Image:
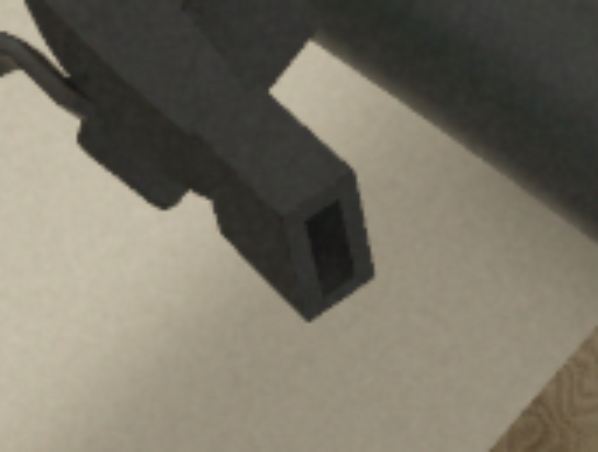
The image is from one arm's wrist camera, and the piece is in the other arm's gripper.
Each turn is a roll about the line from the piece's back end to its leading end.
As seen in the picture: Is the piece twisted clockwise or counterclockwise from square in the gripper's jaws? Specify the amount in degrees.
clockwise, 27 degrees
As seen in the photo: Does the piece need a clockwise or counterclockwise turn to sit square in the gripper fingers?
counterclockwise
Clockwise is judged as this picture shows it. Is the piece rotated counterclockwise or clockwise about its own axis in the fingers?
clockwise
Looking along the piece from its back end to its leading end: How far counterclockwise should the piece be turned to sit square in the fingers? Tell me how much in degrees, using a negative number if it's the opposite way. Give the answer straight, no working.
-27
